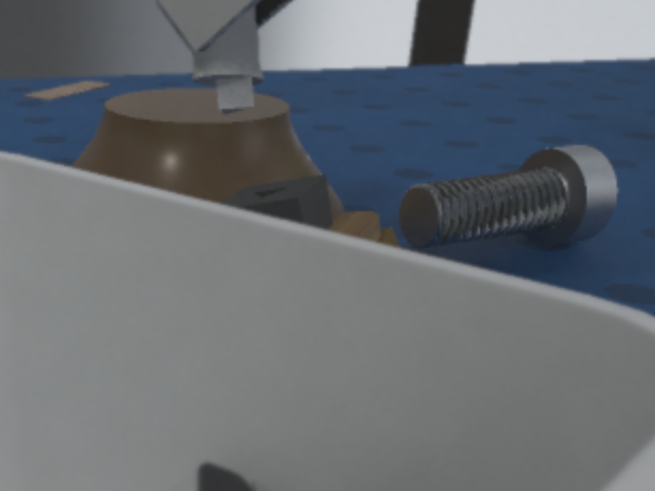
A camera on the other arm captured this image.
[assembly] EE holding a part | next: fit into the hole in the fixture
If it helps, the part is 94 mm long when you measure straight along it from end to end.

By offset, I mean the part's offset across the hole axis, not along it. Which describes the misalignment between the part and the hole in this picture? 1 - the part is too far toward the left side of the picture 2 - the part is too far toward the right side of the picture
1
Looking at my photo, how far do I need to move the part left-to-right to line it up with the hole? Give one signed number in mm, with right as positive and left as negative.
+5.0 mm
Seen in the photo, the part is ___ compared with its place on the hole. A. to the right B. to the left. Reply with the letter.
B
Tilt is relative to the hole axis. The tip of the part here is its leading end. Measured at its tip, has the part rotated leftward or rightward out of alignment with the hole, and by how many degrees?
Leftward, 5°
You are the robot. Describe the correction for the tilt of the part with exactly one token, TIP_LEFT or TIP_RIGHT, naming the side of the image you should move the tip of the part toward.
TIP_RIGHT
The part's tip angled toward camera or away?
toward
